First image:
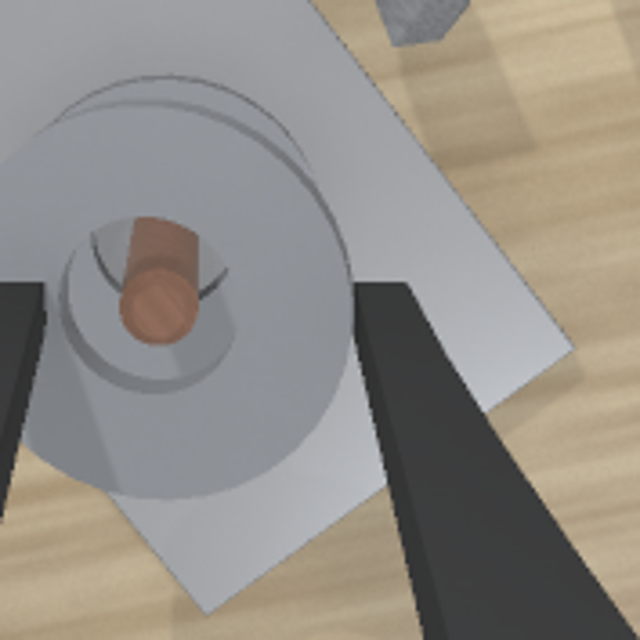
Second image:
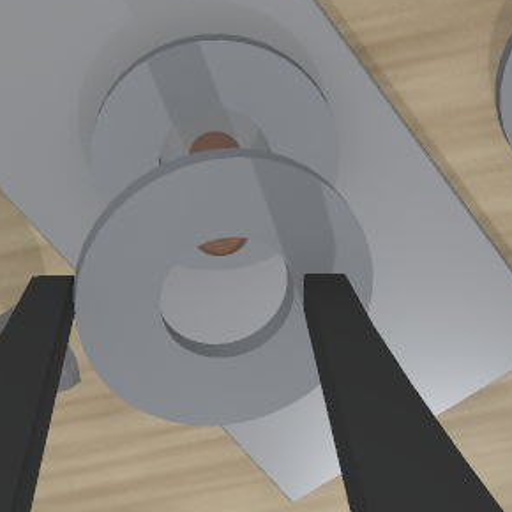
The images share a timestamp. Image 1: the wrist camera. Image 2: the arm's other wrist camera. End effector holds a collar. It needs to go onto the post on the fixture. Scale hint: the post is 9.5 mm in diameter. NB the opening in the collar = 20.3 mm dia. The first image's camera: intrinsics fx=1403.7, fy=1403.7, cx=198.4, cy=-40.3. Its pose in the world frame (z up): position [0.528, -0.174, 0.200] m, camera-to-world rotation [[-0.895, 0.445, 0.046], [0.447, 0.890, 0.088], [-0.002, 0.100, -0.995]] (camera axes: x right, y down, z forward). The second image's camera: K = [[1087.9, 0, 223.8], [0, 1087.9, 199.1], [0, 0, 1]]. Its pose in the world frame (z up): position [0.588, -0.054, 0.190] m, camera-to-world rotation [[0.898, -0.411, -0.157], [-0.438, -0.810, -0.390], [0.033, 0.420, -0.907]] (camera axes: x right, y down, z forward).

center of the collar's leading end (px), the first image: [154, 293]
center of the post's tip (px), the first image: [158, 312]
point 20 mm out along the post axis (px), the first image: [152, 378]
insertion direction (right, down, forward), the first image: [0.00, -0.10, 1.00]
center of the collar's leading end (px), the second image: [222, 286]
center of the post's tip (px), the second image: [220, 234]
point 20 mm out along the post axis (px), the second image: [224, 298]
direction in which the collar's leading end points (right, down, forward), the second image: [-0.20, -0.40, 0.90]
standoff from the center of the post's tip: 8 mm
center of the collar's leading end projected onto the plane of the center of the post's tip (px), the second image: [220, 262]
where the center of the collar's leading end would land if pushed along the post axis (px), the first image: [157, 271]
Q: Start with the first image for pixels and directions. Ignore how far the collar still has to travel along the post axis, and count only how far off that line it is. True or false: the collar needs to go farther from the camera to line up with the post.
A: True
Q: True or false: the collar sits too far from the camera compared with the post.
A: False
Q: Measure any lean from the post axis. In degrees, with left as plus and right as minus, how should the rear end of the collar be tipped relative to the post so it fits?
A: -9°
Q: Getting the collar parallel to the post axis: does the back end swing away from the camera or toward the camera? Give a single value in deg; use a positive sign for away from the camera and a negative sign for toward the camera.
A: -2
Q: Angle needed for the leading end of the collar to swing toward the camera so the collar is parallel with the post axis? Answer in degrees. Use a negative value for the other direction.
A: -2
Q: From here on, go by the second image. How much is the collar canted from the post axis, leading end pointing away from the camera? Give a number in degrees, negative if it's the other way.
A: 0
